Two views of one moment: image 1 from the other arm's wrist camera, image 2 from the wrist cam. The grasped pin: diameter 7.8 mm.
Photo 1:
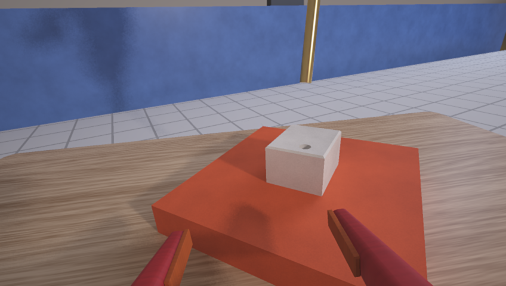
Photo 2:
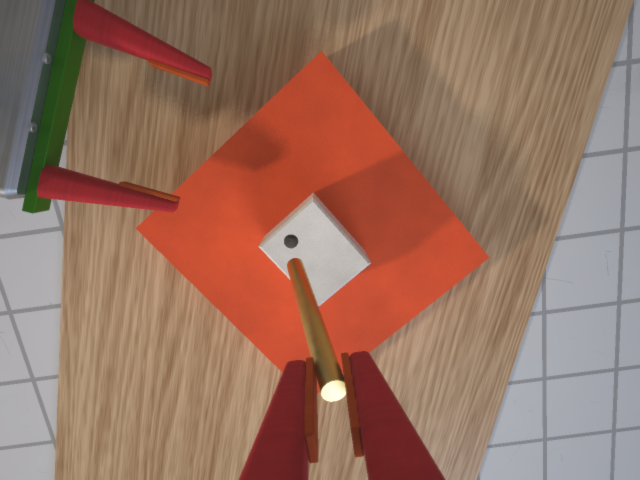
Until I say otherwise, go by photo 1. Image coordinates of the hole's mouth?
x=305, y=146
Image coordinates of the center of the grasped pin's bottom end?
x=305, y=82
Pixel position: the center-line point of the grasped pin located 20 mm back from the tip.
x=308, y=50
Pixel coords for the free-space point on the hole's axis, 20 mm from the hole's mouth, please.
x=306, y=119
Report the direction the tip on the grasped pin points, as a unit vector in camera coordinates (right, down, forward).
[-0.07, 0.98, 0.17]
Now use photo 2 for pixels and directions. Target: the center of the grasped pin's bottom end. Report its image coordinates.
x=295, y=265
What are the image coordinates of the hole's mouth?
x=291, y=241
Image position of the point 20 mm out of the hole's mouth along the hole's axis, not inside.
x=288, y=249
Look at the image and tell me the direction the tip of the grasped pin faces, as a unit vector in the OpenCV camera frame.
[-0.20, -0.40, 0.89]
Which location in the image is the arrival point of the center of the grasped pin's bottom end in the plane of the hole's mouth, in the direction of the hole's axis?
x=298, y=243
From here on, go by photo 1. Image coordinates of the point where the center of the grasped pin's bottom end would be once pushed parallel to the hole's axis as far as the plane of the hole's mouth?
x=303, y=144
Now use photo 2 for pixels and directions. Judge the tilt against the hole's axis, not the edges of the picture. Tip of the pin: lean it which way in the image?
Right
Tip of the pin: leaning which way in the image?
Left
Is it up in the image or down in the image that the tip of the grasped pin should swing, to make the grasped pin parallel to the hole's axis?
Down
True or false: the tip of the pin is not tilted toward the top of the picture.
False
